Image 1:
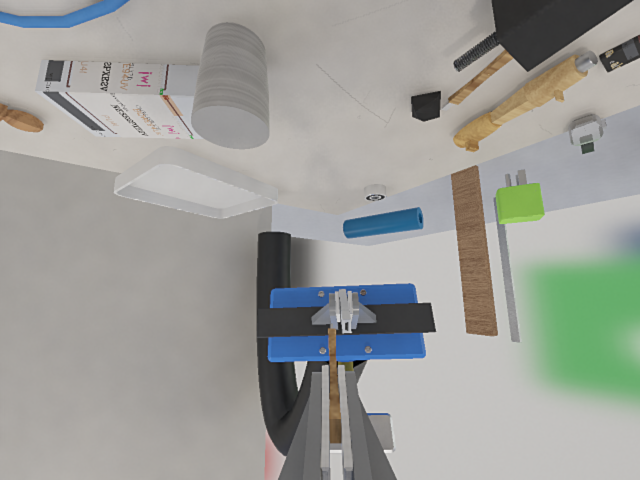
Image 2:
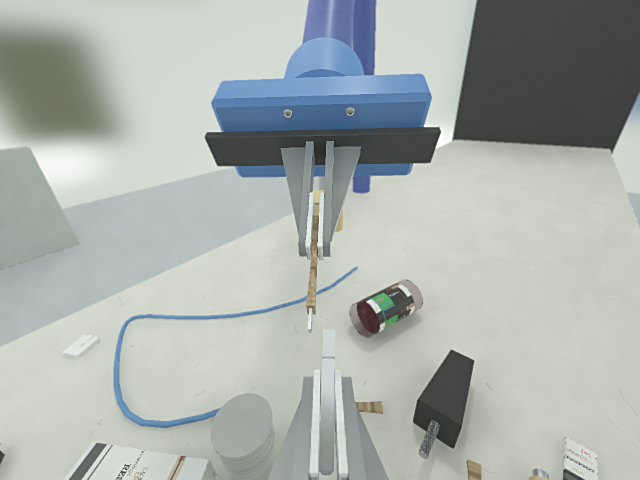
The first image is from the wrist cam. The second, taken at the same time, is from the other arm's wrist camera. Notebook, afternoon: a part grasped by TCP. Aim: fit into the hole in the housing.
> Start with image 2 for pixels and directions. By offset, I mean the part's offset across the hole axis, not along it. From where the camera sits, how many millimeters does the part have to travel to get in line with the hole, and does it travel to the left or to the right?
7 mm, to the right
